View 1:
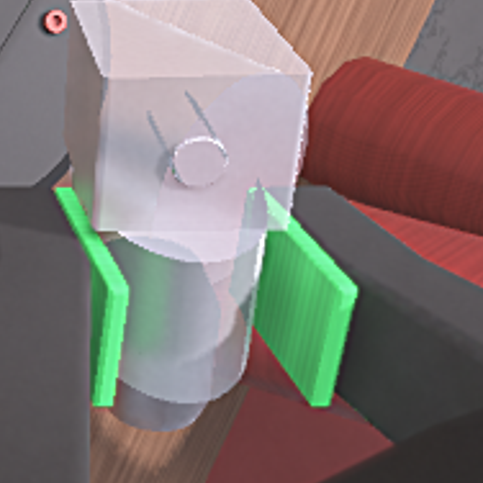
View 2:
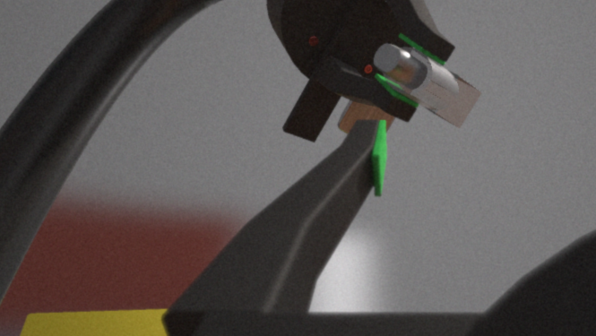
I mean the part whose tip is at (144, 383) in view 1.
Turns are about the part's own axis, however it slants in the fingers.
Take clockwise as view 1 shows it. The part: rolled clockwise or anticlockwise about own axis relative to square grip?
clockwise

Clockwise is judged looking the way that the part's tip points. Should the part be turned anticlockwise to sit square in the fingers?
yes

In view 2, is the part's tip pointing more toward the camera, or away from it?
toward

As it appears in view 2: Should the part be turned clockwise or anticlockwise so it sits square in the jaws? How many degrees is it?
clockwise, 5 deg

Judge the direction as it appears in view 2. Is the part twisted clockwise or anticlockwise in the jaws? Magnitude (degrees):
anticlockwise, 5 deg
